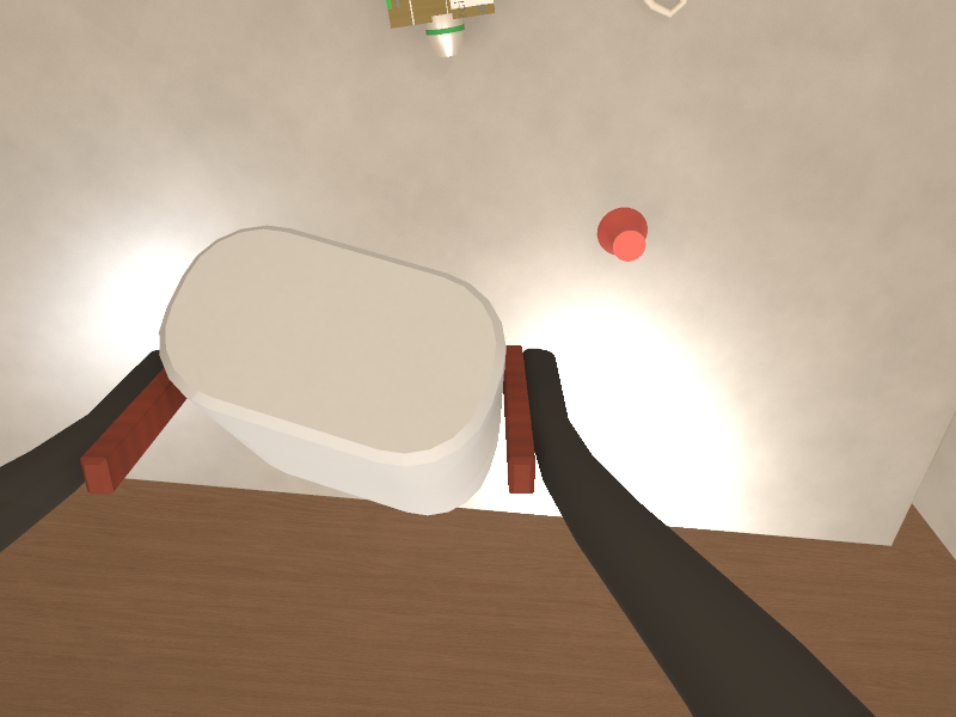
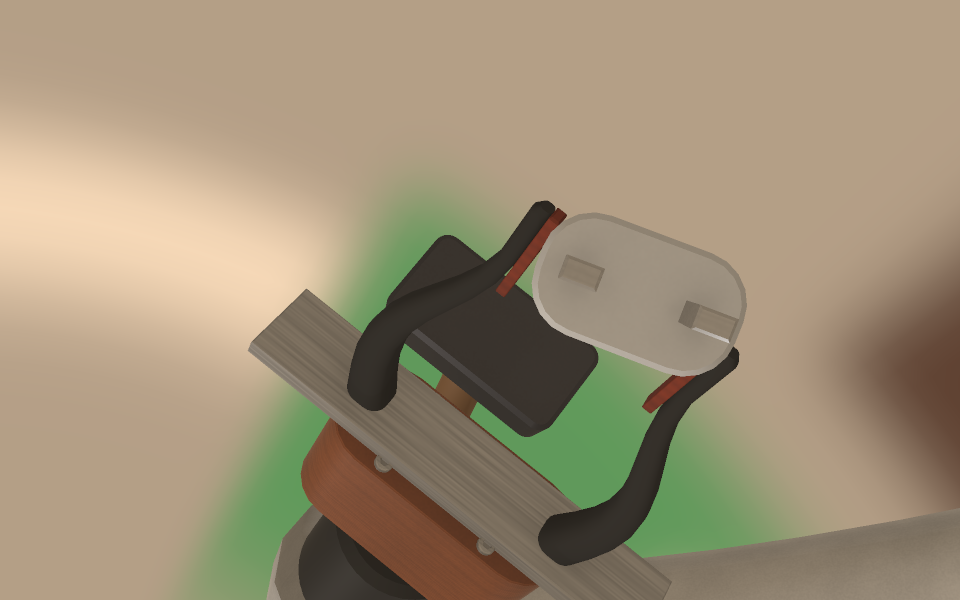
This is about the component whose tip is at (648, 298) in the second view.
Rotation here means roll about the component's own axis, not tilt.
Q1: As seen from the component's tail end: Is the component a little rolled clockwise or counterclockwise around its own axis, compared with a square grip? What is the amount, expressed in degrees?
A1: Clockwise, 17.6 deg
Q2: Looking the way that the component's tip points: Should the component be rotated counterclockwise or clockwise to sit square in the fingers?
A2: Counterclockwise
